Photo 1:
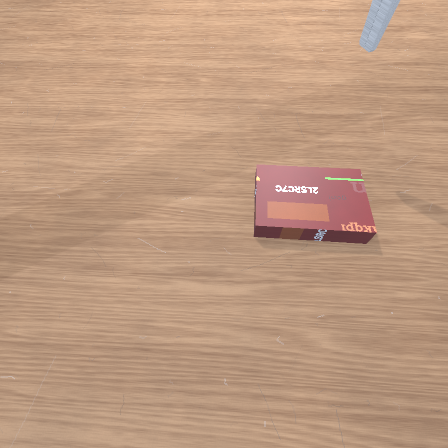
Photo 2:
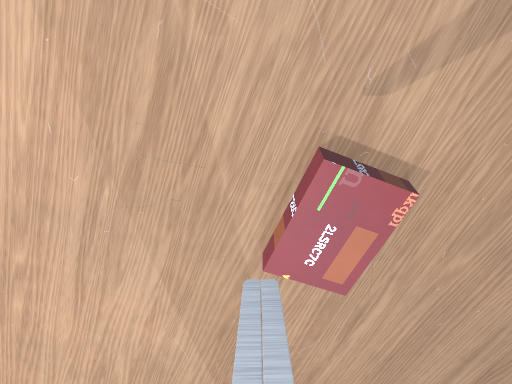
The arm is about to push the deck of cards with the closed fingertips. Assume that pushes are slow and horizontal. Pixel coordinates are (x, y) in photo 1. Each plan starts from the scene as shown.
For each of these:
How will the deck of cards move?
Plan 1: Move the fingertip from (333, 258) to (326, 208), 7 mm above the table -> It slides, and turns counterclockwise by about 25° (seen from above).
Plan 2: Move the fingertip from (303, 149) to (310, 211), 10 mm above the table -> It slides along with almost no turn.
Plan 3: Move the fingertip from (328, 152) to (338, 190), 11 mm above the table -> It slides, and turns clockwise by about 20° (seen from above).
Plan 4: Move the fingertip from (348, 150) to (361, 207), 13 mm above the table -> It slides, and turns clockwise by about 35° (seen from above).
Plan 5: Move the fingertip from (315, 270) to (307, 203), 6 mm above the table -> It slides along with almost no turn.
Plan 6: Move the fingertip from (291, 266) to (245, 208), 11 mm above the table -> It slides, and turns clockwise by about 25° (seen from above).
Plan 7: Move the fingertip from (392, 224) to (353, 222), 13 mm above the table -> It slides, and turns clockwise by about 5° (seen from above).
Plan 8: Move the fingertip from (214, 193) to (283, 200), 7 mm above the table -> It slides along with almost no turn.
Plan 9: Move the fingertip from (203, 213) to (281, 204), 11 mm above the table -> It slides along with almost no turn.
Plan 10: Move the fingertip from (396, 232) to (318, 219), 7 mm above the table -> It slides, and turns clockwise by about 15° (seen from above).
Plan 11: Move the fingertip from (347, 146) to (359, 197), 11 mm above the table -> It slides, and turns clockwise by about 25° (seen from above).
